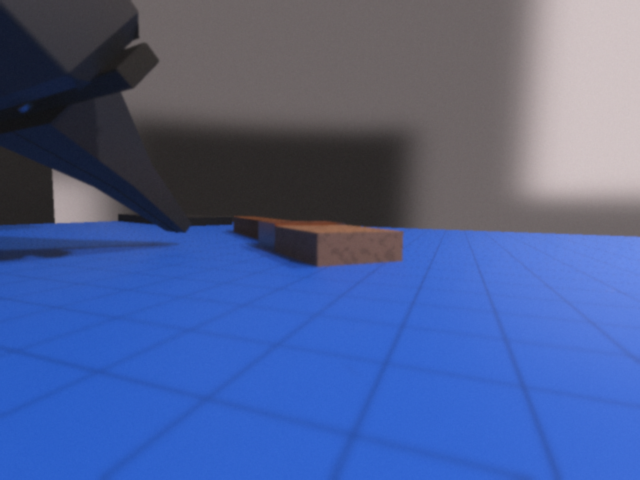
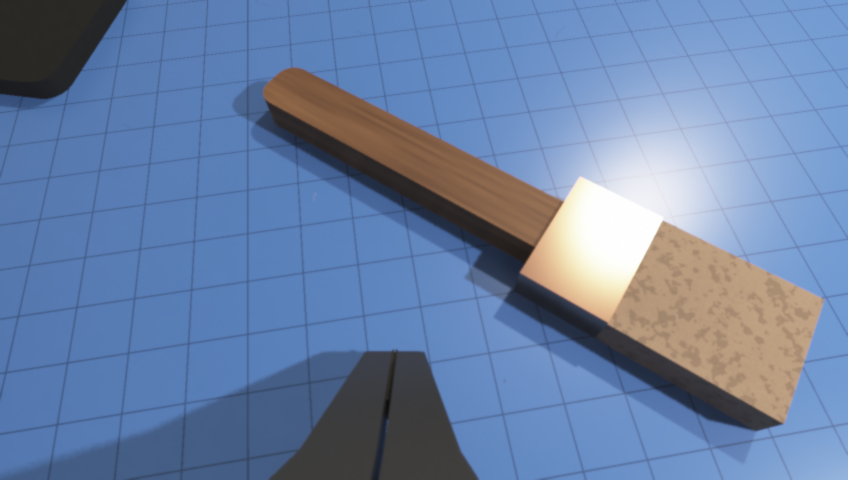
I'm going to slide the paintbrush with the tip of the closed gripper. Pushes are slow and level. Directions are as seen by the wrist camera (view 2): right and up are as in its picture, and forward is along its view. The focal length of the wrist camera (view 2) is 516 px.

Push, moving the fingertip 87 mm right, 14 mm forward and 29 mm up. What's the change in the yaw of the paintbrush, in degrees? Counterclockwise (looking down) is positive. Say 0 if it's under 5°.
23

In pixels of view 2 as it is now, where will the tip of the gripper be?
(700, 245)

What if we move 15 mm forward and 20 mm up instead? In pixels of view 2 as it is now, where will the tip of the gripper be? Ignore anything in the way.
(398, 279)
